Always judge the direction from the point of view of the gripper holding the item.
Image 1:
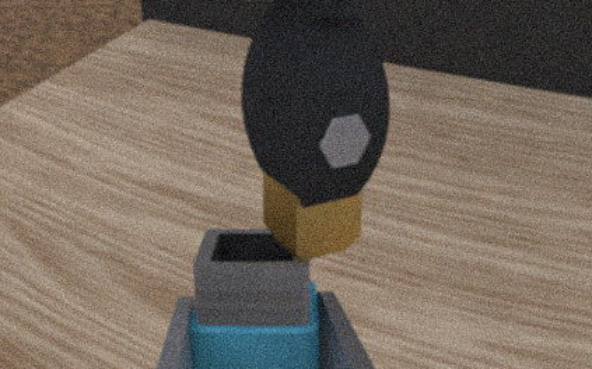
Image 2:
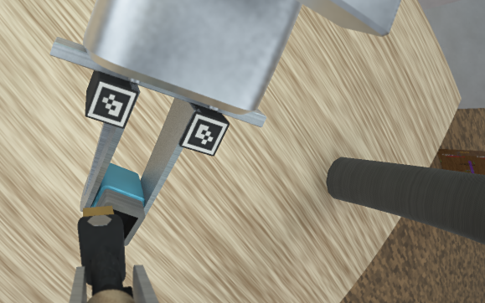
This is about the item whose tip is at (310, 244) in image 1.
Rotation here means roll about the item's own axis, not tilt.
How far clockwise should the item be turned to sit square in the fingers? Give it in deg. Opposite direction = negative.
+2

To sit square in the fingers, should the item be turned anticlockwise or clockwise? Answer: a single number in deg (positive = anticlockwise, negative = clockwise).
-2
